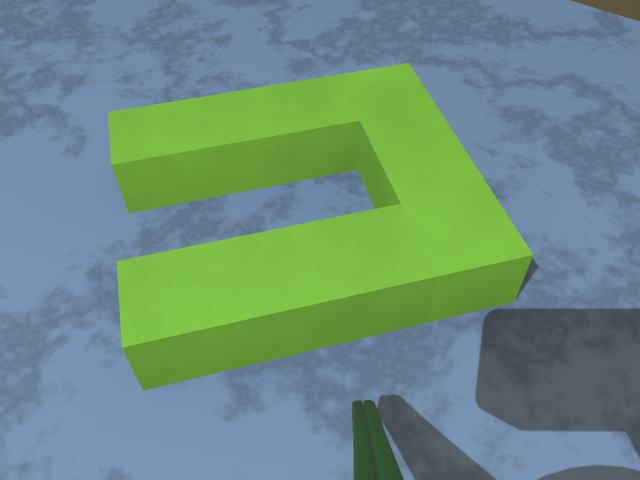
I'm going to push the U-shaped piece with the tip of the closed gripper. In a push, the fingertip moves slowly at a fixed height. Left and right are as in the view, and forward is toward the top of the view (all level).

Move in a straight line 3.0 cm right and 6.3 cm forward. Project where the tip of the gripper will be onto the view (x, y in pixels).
(454, 209)

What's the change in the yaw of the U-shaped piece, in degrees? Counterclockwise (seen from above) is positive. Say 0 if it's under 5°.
20

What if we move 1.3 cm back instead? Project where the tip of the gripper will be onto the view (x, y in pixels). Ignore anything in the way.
(365, 463)

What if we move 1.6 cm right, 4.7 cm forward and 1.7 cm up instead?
(420, 208)
